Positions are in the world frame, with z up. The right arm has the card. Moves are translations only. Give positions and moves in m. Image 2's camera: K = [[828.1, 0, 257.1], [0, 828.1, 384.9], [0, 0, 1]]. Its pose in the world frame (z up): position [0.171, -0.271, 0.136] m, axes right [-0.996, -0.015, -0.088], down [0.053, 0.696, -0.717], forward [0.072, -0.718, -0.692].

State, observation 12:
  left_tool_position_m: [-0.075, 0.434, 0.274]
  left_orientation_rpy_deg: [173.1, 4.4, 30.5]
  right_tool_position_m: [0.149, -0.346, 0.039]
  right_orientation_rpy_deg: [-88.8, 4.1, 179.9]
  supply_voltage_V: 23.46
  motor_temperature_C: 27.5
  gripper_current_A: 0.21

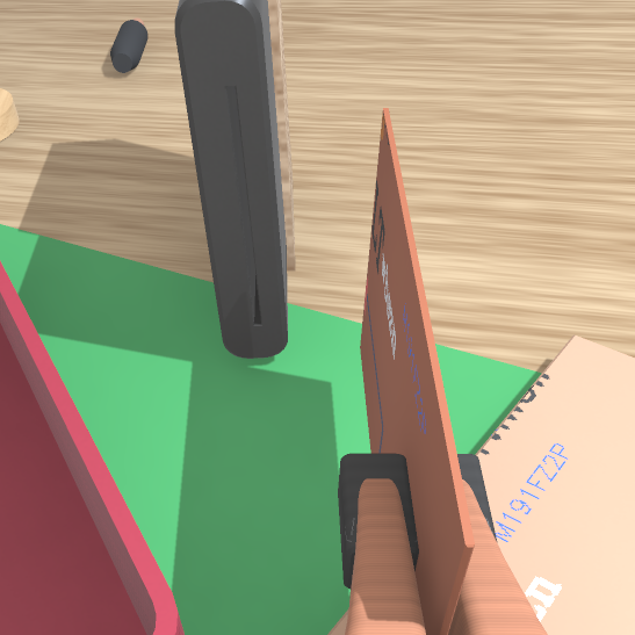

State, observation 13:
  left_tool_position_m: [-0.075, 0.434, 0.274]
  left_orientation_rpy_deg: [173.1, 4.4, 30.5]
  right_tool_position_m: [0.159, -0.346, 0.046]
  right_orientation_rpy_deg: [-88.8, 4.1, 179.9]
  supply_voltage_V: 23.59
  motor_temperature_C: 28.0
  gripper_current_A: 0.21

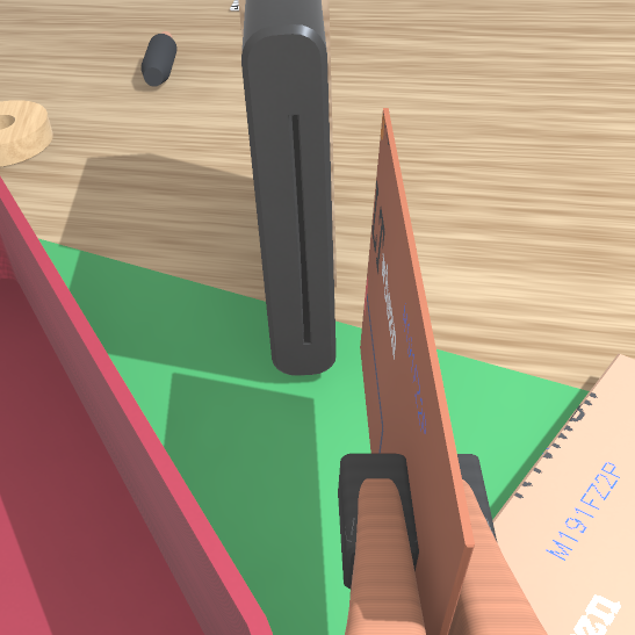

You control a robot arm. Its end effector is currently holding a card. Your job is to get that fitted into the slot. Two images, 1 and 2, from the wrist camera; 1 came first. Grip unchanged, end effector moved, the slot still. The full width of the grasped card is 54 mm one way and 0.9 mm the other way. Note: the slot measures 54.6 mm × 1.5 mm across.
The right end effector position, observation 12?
[0.149, -0.346, 0.039]
